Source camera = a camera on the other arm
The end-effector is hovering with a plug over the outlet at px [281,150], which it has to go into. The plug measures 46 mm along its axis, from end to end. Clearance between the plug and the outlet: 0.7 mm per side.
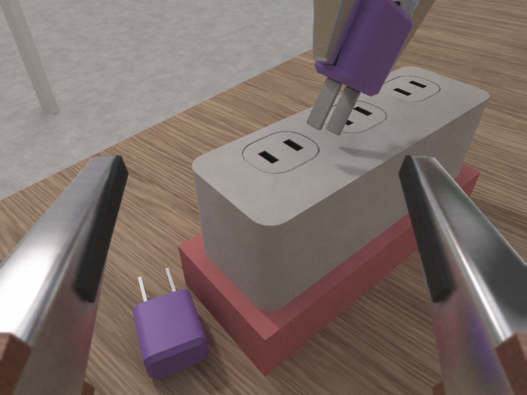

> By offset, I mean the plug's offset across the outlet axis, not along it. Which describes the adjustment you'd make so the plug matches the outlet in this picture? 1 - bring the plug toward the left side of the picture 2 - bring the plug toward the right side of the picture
1

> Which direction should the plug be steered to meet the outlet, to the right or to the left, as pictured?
It should be steered to the left.

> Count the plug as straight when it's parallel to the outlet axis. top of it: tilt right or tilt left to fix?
left

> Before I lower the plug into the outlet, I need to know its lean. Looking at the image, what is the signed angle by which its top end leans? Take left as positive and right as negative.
-21°

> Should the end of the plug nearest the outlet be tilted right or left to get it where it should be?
right

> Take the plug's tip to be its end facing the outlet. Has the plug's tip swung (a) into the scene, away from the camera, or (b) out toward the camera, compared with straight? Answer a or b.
b

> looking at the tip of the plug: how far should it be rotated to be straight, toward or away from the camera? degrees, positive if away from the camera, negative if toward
+23°

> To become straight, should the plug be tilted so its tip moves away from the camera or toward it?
It should be tilted so its tip moves away from the camera.

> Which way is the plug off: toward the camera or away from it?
Away from the camera, 2.1 mm.
